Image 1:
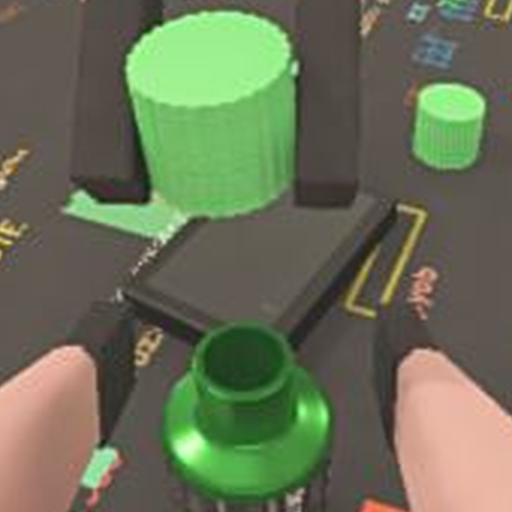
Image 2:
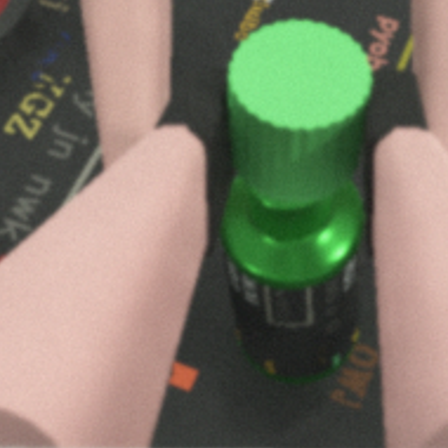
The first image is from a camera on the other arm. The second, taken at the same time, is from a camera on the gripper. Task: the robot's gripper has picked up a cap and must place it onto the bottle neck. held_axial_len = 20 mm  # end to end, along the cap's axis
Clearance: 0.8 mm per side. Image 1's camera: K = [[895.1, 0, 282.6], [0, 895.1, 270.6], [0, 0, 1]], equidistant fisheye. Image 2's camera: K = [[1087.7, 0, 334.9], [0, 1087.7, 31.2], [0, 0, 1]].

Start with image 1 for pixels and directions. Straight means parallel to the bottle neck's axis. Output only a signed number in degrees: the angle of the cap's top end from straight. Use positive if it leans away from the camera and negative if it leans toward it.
-4

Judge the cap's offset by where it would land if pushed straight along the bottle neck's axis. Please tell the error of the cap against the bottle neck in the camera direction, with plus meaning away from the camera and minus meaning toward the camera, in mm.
+13 mm

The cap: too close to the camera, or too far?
Too far

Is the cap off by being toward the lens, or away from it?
Away from the lens, 13 mm.

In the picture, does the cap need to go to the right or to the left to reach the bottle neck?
It needs to go to the right.

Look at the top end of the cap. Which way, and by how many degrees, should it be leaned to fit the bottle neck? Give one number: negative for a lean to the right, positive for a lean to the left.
-4°
